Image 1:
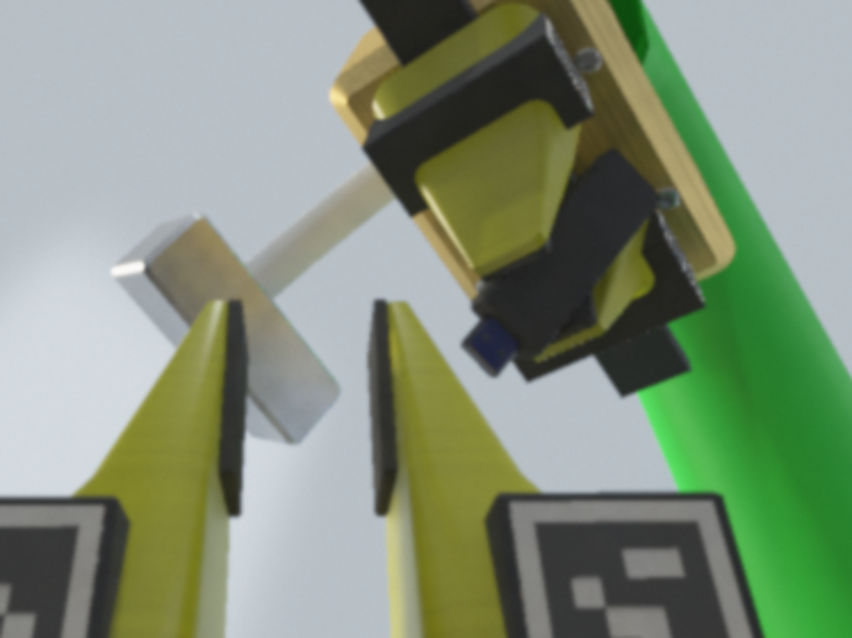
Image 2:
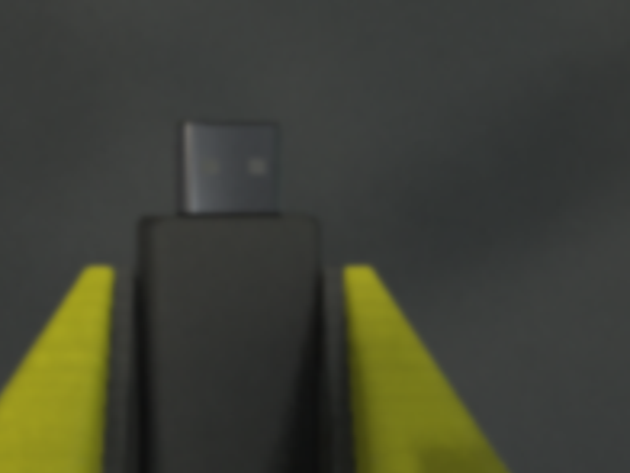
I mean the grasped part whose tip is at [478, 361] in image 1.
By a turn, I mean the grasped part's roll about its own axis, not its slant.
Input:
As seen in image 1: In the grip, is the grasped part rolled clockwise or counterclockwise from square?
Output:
counterclockwise
